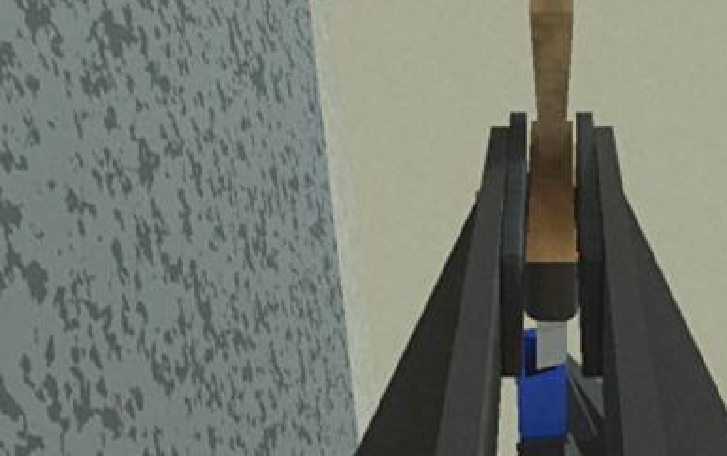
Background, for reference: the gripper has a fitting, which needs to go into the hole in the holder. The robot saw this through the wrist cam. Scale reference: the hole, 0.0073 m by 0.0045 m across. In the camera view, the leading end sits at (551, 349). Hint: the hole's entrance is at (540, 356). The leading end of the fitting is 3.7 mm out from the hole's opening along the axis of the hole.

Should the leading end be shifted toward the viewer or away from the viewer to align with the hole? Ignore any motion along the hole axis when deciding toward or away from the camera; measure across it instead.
Away
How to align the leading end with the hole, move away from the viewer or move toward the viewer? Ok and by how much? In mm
Away, 1 mm
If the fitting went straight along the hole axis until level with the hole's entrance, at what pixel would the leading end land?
(551, 364)
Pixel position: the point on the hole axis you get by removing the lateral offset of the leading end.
(539, 341)
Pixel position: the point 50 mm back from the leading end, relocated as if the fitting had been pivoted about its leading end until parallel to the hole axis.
(551, 96)
